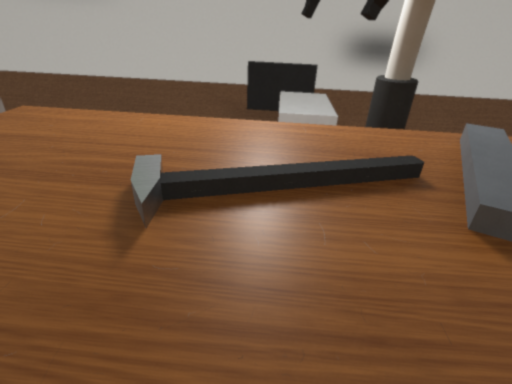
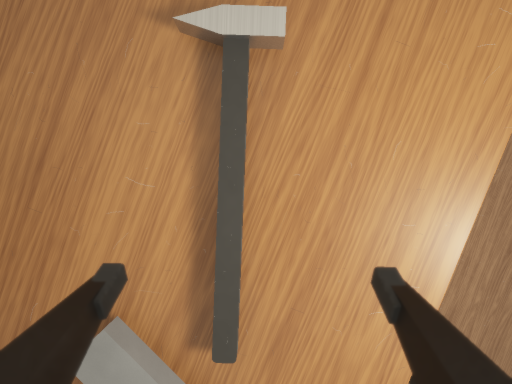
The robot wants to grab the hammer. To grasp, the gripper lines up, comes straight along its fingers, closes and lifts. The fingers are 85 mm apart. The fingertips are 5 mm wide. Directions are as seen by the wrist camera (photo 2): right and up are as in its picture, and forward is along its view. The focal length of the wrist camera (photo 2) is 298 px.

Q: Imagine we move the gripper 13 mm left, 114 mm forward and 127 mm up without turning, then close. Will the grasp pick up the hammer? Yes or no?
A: Yes
